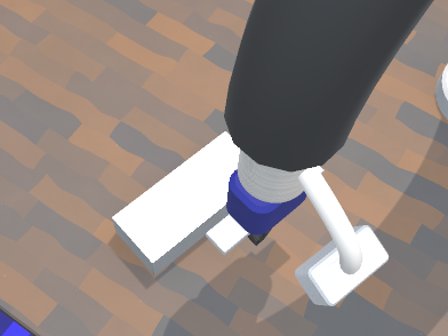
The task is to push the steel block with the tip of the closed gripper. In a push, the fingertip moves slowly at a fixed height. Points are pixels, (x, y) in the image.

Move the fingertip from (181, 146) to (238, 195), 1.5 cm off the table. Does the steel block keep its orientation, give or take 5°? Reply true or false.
false
